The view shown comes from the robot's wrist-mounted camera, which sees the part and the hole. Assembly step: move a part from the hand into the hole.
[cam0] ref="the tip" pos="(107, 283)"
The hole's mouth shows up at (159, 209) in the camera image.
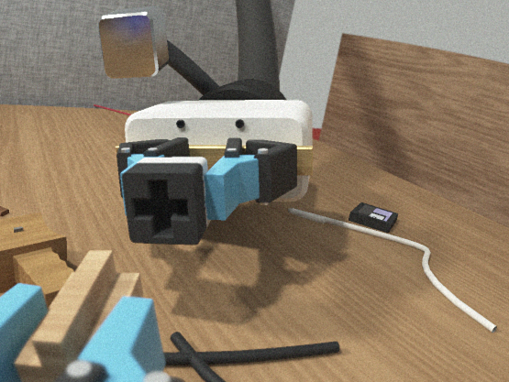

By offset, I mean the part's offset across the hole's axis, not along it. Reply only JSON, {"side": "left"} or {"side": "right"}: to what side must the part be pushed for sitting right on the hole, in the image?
{"side": "right"}
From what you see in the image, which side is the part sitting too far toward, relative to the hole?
The left
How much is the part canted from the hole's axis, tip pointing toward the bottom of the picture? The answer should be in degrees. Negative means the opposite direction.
-1
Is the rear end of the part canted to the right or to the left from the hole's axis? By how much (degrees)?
Right, 6 deg
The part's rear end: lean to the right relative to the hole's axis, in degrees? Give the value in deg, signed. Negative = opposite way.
6
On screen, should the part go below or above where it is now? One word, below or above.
above
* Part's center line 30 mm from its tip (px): (76, 344)
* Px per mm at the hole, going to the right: 2.4
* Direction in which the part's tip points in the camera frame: [-0.16, -0.29, 0.95]
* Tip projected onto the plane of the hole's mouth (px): (153, 224)
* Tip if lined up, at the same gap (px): (113, 264)
